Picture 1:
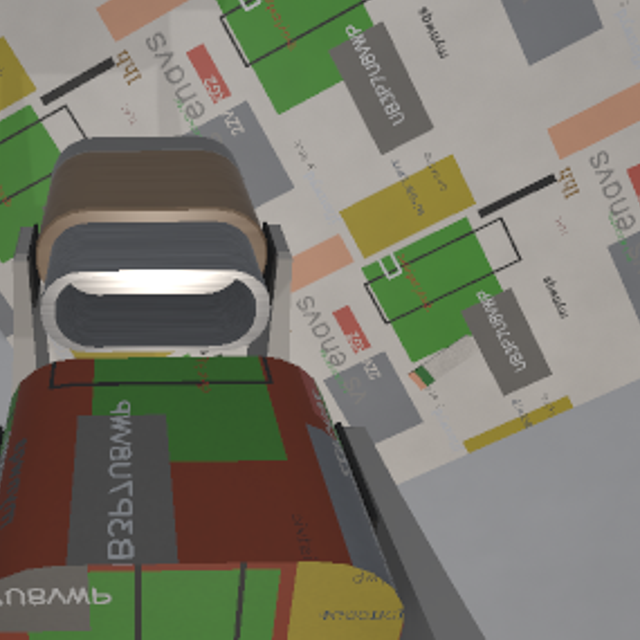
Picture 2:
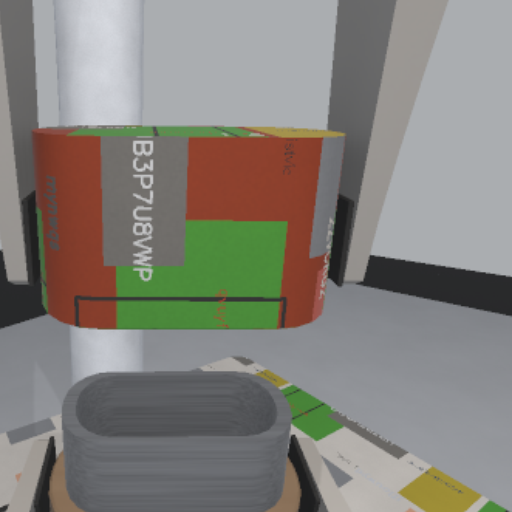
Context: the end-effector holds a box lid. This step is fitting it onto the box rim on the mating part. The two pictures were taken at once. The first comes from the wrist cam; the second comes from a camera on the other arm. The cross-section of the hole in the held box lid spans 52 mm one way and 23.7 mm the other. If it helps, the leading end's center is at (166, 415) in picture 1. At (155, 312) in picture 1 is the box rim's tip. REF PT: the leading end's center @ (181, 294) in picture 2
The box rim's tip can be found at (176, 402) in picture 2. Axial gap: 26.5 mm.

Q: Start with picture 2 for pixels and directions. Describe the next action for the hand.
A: It's lined up and straight, so guide it straight on.
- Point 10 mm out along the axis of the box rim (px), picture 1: (157, 346)
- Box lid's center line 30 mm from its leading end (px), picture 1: (182, 607)
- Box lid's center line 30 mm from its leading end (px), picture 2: (186, 147)
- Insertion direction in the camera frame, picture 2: [-0.01, 0.96, 0.27]
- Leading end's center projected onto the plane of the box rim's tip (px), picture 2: (178, 403)
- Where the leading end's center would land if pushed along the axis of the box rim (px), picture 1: (158, 313)
